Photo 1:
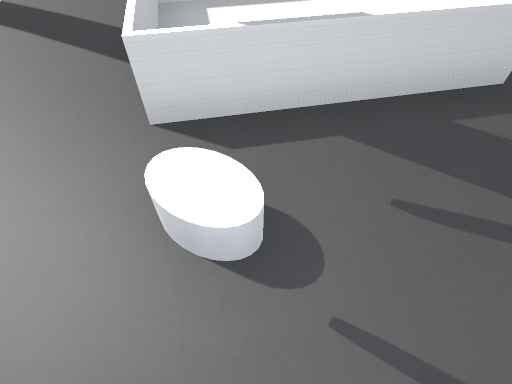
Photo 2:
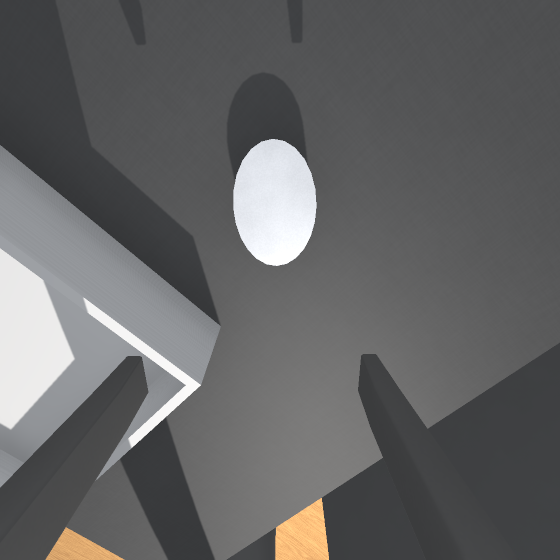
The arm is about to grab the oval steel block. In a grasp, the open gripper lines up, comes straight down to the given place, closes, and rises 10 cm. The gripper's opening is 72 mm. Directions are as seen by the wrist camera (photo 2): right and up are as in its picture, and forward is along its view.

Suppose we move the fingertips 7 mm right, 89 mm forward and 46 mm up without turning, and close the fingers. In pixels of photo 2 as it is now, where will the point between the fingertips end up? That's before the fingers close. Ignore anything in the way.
(276, 256)

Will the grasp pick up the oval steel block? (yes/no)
no

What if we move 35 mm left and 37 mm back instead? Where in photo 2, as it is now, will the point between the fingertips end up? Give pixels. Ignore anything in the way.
(81, 421)

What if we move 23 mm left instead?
(183, 374)
